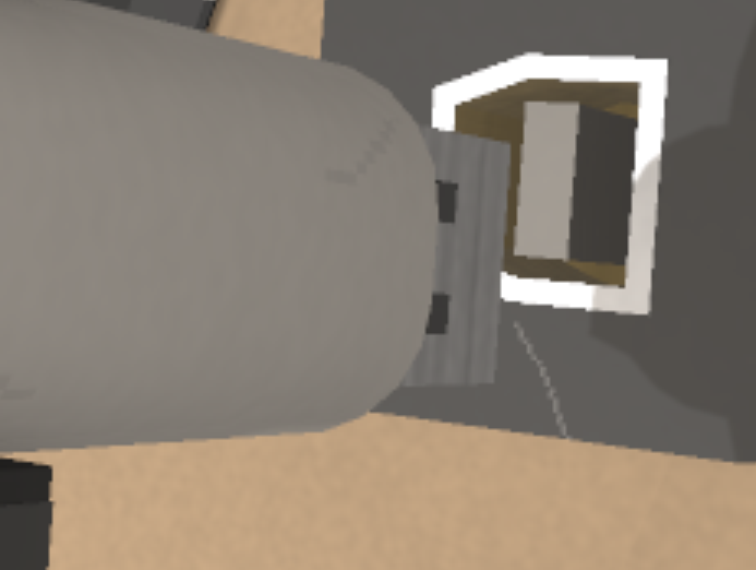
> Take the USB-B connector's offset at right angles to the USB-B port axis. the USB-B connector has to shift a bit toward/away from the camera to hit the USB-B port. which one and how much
away, 1.5 mm
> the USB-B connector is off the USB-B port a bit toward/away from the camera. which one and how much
toward, 1.5 mm
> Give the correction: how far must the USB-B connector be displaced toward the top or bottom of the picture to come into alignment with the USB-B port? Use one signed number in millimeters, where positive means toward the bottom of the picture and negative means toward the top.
-3.5 mm
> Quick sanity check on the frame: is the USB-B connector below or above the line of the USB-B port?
Below
